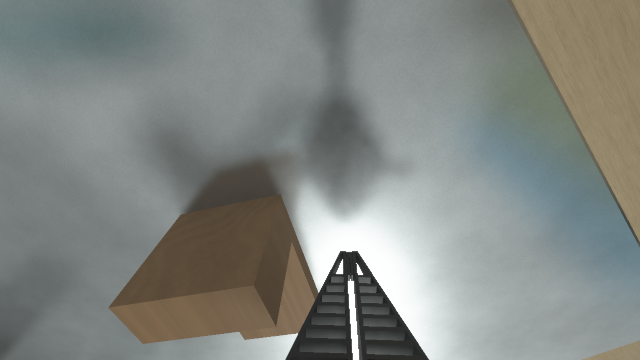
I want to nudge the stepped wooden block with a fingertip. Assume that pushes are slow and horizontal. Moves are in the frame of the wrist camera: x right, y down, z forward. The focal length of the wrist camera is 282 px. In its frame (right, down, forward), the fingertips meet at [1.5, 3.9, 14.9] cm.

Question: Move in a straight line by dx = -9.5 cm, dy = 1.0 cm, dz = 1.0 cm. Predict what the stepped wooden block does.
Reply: It slides along with almost no turn.
